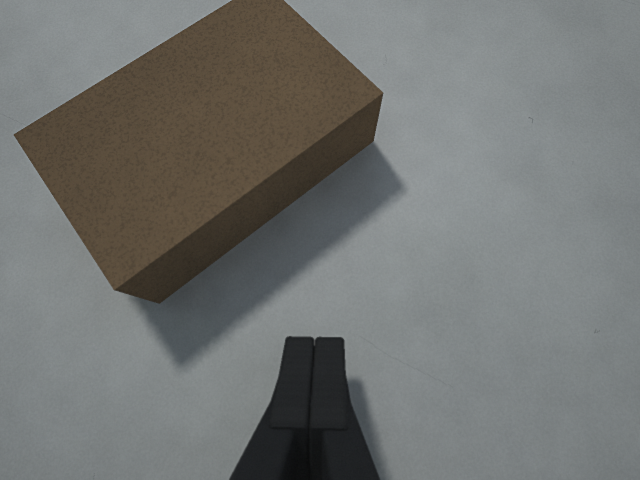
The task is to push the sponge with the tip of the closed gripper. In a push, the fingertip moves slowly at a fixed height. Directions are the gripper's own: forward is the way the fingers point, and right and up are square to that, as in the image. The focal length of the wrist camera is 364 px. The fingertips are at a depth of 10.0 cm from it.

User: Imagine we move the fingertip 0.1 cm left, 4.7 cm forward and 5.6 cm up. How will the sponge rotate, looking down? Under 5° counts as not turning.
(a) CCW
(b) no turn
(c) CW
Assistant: a

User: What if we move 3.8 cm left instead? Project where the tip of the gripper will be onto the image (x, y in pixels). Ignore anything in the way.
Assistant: [179, 362]

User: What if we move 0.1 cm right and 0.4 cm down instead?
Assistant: [320, 376]
